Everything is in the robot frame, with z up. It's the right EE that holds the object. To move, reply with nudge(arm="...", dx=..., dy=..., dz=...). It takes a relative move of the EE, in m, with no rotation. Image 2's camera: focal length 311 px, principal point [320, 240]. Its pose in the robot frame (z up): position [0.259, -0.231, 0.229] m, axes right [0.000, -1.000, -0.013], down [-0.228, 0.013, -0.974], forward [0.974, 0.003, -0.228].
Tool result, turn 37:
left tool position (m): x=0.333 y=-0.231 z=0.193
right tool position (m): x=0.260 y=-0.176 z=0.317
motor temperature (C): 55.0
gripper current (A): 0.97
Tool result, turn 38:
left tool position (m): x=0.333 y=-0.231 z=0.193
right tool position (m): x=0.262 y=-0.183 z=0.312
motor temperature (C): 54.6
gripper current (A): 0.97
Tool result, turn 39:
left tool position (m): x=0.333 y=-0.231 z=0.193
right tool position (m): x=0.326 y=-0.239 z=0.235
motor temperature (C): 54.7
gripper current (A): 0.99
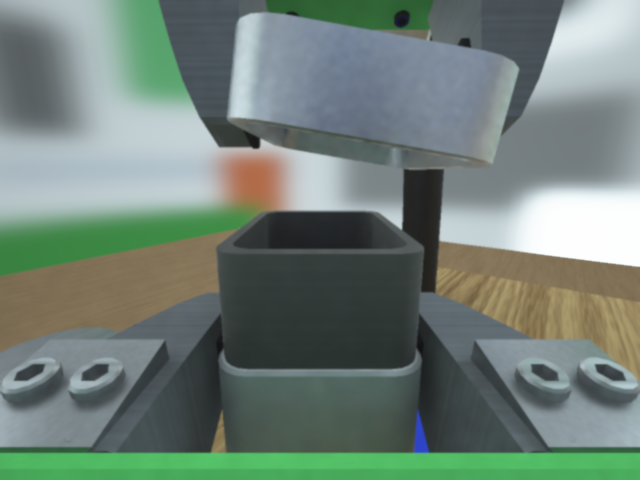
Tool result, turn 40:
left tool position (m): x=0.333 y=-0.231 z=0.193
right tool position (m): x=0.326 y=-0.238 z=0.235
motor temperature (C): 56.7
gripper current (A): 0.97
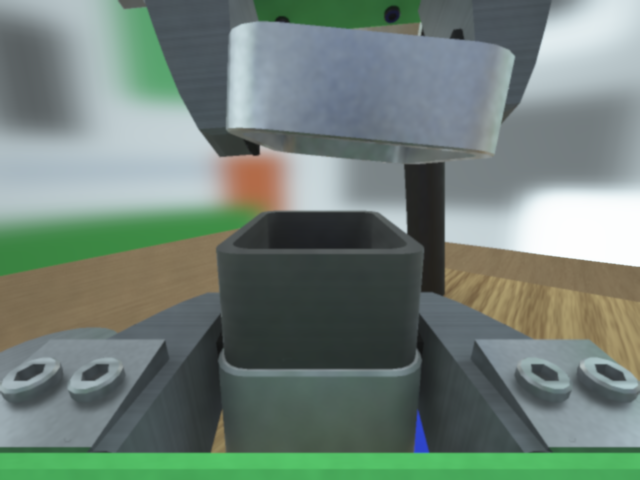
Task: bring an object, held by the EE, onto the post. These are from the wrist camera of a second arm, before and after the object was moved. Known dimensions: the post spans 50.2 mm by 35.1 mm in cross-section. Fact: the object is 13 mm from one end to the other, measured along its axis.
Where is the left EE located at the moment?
x=0.333 y=-0.231 z=0.193
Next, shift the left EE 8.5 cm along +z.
nudge(arm="left", dx=0.000, dy=0.000, dz=0.085)
